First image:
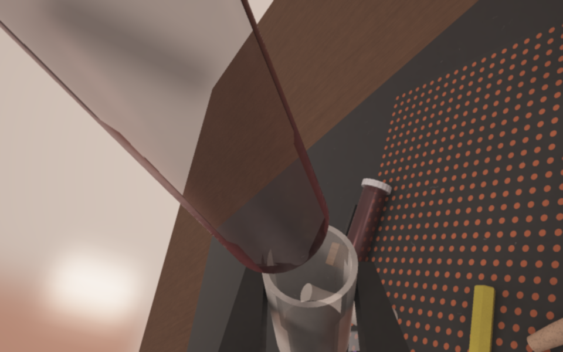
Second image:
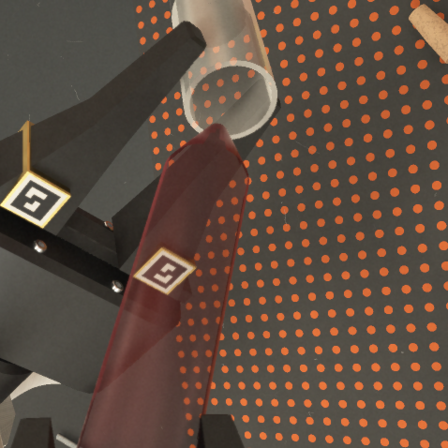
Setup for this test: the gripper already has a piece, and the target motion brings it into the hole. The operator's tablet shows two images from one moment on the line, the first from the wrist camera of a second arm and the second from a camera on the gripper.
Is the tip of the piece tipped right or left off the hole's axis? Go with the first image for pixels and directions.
Right

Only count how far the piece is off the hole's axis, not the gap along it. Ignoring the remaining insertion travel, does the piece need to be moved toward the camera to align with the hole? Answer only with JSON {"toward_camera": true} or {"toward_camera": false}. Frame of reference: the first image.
{"toward_camera": false}

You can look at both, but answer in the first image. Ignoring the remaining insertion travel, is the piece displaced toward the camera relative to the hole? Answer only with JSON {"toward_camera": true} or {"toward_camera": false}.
{"toward_camera": true}

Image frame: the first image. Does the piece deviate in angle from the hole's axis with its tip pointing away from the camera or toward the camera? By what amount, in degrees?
10.0° away

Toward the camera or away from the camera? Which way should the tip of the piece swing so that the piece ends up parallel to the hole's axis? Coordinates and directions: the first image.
Toward

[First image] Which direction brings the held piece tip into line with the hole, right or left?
Right

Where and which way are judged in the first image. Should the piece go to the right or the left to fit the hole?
It should go to the right.
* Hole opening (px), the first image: (309, 261)
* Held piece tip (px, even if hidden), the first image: (297, 254)
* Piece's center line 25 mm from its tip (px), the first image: (272, 215)
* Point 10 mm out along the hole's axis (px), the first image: (308, 243)
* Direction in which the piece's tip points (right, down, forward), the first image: [0.25, 0.49, 0.84]
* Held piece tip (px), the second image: (217, 131)
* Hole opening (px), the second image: (230, 102)
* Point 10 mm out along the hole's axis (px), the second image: (234, 121)
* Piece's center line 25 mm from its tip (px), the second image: (203, 187)
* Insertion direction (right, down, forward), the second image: [0.00, -0.74, 0.67]
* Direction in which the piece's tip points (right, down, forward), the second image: [0.26, -0.74, 0.63]
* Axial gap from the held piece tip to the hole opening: 12.1 mm
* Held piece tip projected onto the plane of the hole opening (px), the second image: (212, 107)
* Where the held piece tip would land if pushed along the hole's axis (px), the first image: (299, 276)

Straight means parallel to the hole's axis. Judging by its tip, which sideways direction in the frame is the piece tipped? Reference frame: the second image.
Right

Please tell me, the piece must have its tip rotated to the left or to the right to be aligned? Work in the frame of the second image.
To the left.
